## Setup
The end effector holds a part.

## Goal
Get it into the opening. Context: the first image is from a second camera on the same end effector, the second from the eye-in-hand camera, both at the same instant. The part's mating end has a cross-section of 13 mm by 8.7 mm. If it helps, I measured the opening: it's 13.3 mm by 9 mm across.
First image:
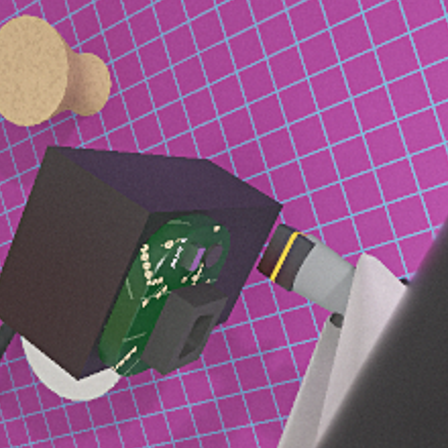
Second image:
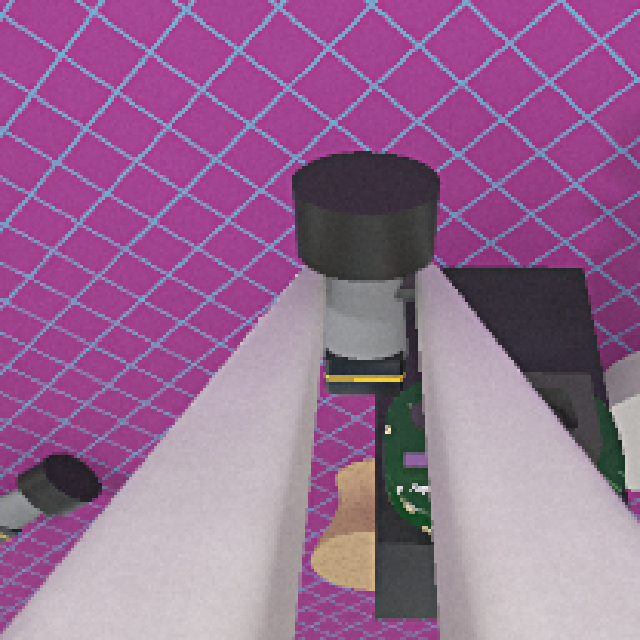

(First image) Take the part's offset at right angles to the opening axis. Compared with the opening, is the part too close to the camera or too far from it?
Too close

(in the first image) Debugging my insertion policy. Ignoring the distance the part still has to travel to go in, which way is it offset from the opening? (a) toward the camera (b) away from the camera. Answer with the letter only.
a

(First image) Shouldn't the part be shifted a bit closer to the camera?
No

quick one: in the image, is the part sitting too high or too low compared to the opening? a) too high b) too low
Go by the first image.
a

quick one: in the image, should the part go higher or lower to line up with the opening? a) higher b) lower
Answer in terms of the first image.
b
